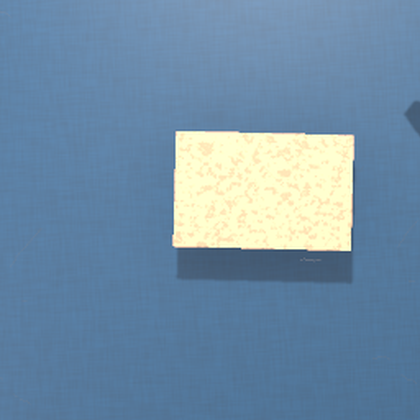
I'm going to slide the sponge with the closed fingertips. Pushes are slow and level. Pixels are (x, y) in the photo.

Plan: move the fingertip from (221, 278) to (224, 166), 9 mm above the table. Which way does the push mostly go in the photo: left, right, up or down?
up

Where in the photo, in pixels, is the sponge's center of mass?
(264, 189)

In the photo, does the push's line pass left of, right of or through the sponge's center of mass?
Left of it

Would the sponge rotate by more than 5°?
Yes
